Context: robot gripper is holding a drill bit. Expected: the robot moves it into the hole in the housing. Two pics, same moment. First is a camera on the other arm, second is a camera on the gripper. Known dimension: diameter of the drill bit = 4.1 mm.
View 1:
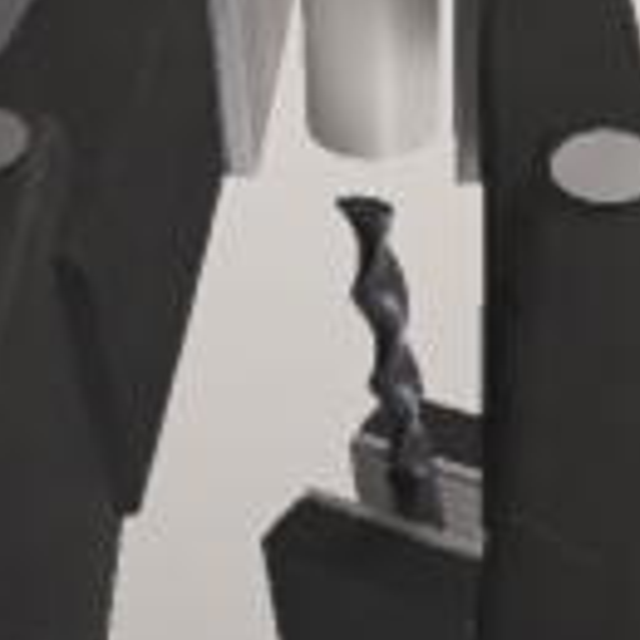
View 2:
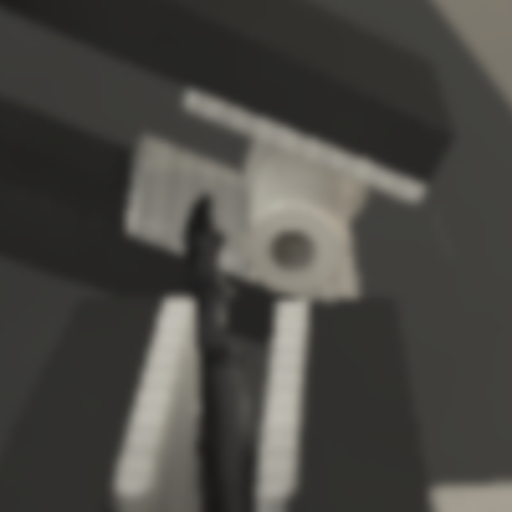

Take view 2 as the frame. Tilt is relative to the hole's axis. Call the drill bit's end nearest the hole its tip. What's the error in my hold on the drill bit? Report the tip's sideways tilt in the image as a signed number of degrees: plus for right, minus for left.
-10°
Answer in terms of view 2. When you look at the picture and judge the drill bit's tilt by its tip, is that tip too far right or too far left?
The tip is too far left.
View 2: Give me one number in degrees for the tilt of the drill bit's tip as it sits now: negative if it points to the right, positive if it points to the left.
+10°
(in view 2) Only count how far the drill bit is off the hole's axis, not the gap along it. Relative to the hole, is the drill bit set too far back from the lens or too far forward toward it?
Too far forward toward the lens, 2 mm.
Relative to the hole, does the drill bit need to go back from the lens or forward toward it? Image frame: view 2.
Back from the lens, 2 mm.
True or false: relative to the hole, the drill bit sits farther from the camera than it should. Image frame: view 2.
False
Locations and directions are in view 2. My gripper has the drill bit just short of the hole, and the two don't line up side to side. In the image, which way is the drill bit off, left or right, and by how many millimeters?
Left, 9 mm
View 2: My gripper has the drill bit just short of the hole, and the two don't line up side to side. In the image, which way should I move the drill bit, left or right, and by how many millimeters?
Right, 9 mm
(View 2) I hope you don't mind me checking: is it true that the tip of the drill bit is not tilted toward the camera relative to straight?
Yes
